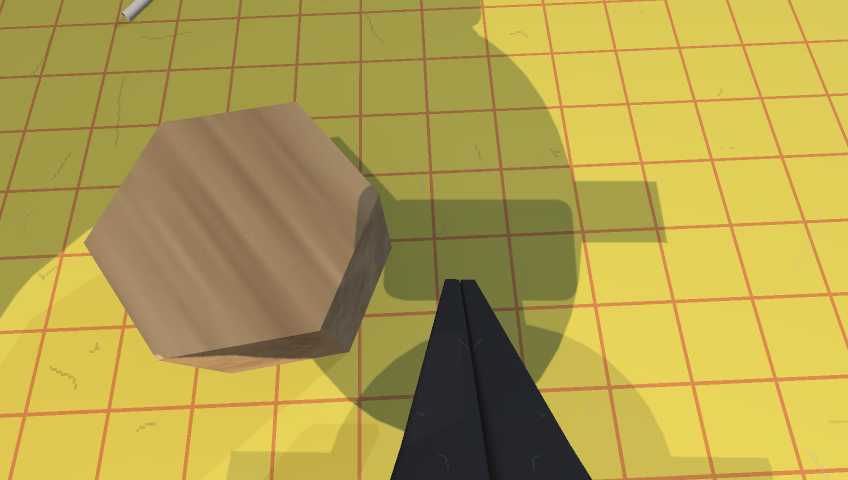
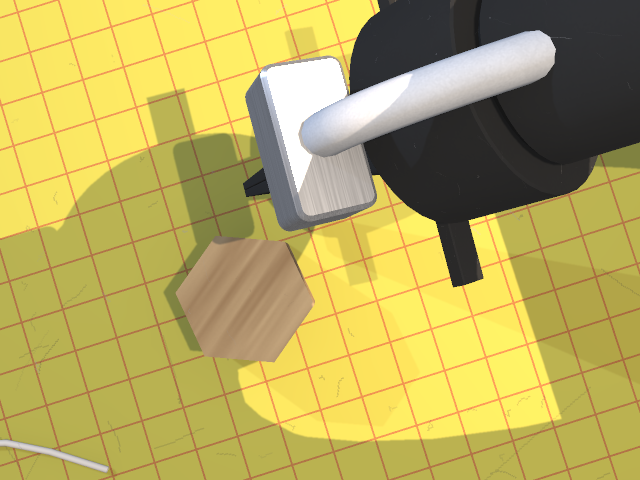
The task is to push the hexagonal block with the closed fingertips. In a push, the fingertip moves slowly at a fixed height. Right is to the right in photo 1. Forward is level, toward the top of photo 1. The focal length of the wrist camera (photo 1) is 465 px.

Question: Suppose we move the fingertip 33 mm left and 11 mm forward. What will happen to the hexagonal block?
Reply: It slides along with almost no turn.

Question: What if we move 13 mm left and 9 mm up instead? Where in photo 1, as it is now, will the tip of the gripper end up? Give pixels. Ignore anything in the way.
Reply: [399, 300]
